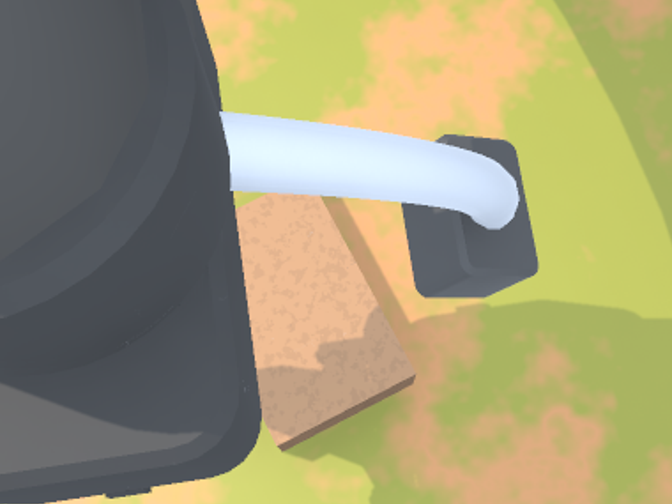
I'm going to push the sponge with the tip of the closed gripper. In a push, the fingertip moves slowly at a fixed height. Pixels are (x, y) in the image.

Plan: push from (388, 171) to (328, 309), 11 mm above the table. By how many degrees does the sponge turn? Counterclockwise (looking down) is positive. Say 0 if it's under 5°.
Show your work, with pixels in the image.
In the image, it goes mostly down.
The center of mass is at (295, 312).
The push's line passes right of the center of mass.
Pushing down, right of the center of mass, turns it clockwise.
Answer: -19
